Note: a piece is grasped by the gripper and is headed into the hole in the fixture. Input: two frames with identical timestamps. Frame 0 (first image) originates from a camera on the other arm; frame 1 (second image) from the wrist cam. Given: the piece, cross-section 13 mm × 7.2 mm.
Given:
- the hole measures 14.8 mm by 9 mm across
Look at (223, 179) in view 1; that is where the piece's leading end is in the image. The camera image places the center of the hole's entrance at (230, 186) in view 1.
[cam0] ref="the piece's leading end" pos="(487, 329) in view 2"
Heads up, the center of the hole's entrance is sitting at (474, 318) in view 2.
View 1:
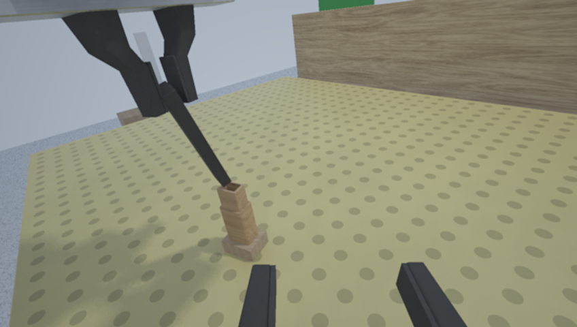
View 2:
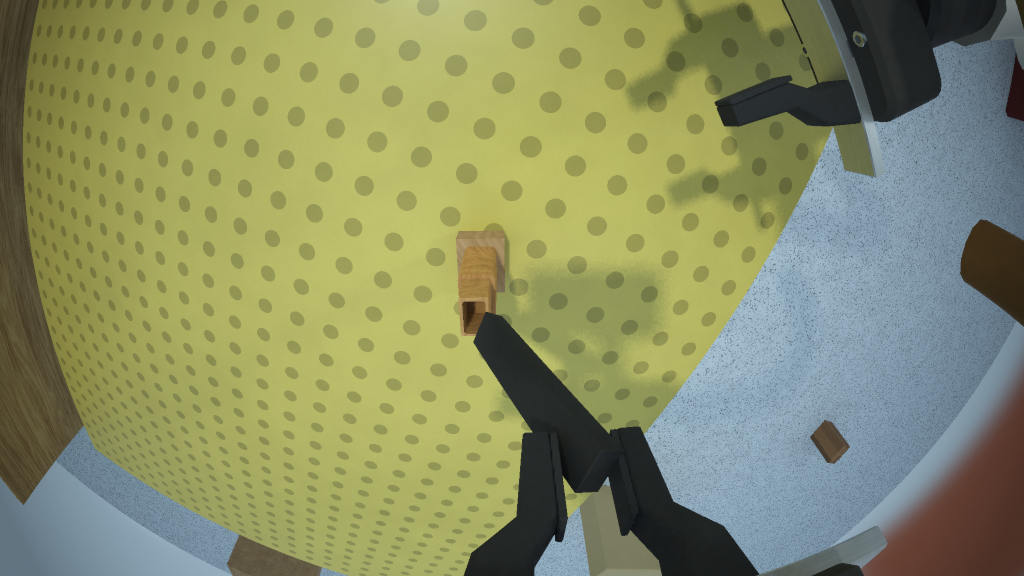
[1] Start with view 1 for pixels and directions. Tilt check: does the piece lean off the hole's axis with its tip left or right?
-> right
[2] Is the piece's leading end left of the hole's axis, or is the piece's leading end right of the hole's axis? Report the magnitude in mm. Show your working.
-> Tip at (223, 179), hole at (230, 186)
Gap along the axis ≈ 9.9 mm
Pushed straight in, it lands at (226, 190)
Its miss has a component of 4.6 px left
Scale that way ≈ 1.4 px/mm
Offset = 4.6 / 1.4 = 3.3 mm
So: left, 3.3 mm
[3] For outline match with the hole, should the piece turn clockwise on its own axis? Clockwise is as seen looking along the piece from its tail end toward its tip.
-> no
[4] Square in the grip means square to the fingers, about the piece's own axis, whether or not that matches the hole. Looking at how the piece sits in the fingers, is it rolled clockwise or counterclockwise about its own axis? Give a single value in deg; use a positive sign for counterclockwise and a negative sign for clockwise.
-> -25
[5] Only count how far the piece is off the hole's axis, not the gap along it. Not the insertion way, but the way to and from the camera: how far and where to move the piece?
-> 4.6 mm farther from the camera
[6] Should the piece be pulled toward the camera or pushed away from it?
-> pushed
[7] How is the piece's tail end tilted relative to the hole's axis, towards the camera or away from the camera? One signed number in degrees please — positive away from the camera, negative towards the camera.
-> -18
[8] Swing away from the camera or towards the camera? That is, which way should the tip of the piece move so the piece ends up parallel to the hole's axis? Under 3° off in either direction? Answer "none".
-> towards
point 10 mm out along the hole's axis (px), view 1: (226, 175)
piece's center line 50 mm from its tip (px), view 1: (190, 129)
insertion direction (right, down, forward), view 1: [0.12, 0.86, 0.49]
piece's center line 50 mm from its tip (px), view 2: (546, 405)
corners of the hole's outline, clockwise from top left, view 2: (461, 301), (485, 301), (486, 333), (464, 333)
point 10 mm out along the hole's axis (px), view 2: (472, 331)
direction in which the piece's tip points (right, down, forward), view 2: [-0.37, -0.33, 0.87]
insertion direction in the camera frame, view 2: [-0.02, -0.45, 0.89]
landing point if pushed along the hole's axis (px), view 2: (488, 315)
